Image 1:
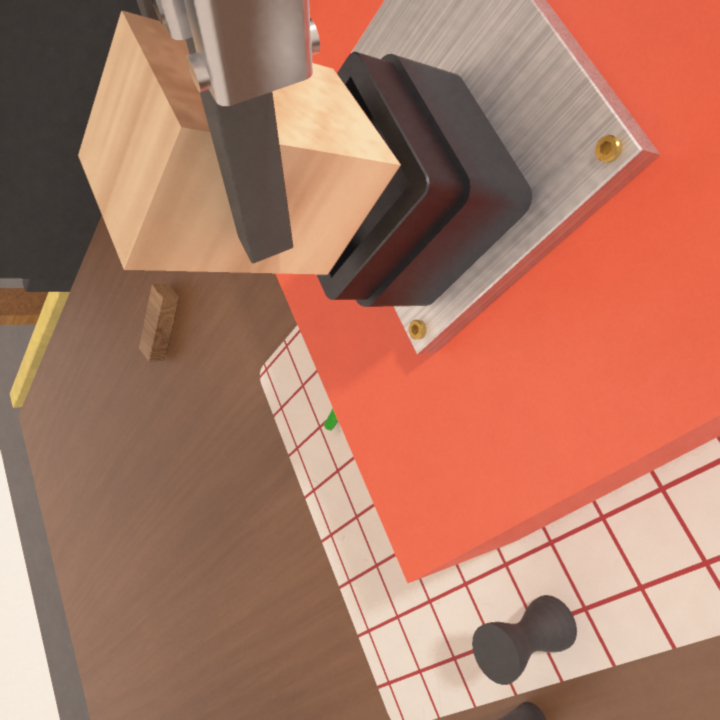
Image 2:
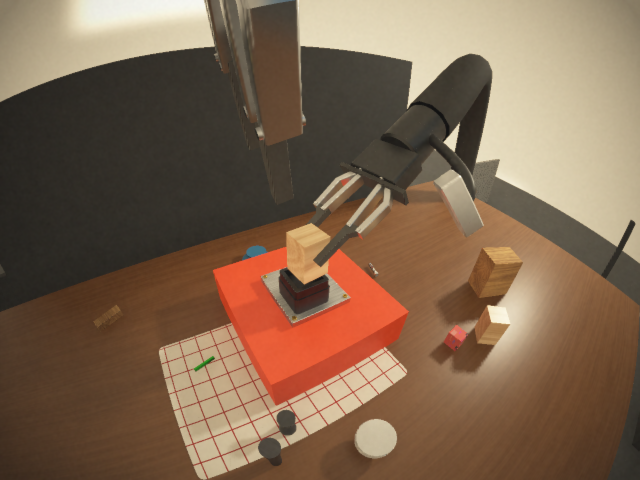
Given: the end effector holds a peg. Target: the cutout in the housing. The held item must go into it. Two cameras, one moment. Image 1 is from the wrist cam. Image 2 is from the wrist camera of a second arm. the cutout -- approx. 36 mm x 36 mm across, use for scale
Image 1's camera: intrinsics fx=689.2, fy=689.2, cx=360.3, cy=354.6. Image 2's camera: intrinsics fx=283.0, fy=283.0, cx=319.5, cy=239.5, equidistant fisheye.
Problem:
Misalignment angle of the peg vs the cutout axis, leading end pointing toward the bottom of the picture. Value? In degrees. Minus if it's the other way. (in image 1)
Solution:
+0.1

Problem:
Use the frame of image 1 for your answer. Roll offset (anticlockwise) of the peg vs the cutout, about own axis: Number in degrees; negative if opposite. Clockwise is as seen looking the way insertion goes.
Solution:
+6.1

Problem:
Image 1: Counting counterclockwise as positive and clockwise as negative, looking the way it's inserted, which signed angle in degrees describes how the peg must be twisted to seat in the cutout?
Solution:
-6.1°

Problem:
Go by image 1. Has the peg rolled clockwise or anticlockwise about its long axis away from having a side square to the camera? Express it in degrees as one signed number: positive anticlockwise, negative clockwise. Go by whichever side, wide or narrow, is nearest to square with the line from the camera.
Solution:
-35.7

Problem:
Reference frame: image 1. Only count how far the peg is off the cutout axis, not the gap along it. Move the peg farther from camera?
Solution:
Yes

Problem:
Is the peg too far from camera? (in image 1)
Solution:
No

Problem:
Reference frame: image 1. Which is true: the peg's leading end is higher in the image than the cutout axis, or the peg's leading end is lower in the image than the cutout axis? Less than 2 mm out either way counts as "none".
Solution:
none

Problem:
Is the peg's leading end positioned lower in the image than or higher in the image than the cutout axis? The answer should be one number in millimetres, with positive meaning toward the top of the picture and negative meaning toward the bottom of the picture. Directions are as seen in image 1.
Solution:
+1.2
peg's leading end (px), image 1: (330, 173)
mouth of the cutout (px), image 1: (340, 180)
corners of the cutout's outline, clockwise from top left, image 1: (350, 75), (410, 184), (331, 278), (284, 176)
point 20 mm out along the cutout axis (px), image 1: (276, 171)
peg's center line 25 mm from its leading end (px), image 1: (242, 160)
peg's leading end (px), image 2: (307, 270)
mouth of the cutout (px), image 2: (303, 274)
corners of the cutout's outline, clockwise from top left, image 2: (284, 271), (308, 262), (324, 278), (298, 288)
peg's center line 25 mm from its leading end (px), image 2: (307, 254)
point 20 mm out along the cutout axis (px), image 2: (303, 262)
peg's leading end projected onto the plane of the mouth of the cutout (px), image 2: (307, 274)
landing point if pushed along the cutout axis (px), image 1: (351, 176)
